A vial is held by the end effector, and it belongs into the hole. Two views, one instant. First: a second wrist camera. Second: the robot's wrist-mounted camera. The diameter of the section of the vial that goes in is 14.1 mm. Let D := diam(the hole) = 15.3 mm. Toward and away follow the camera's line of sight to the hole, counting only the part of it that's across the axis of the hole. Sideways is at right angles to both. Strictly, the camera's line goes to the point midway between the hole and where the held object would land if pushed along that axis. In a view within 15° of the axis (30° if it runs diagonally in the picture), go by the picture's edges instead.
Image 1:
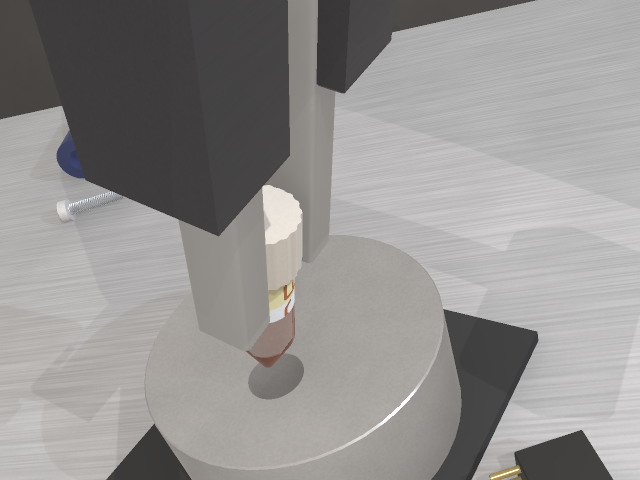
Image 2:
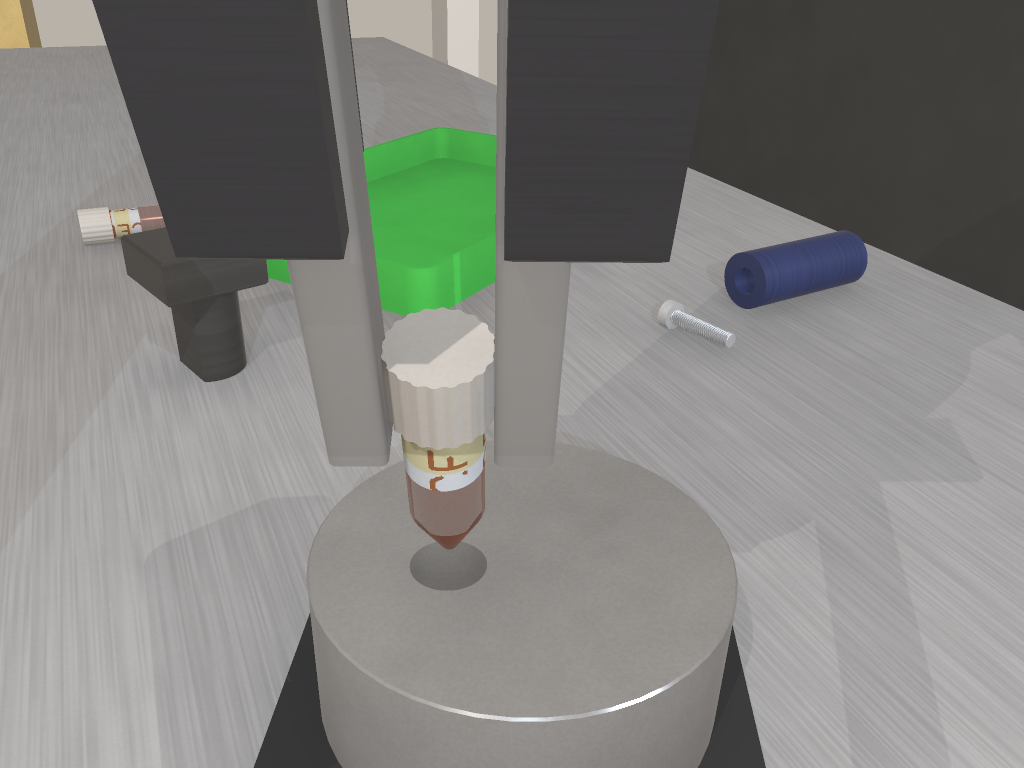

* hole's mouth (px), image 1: [275, 375]
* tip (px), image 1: [268, 361]
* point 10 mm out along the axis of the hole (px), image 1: [264, 350]
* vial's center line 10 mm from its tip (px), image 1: [266, 339]
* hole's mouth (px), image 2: [448, 564]
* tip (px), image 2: [449, 541]
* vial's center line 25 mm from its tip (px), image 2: [445, 463]
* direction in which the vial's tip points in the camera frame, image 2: [-0.02, 0.68, 0.73]
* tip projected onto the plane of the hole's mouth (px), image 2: [449, 562]
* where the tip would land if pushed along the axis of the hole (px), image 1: [273, 374]
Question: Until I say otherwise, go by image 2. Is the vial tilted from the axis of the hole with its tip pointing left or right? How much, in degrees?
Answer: 1° right
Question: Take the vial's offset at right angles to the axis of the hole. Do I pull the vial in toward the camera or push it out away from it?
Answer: Pull it in toward the camera, 0.8 mm.
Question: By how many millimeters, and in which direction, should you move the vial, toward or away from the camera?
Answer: 0.8 mm toward the camera
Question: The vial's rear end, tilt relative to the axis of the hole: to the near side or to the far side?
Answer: near side
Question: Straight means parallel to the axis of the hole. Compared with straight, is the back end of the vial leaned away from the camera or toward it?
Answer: Toward the camera
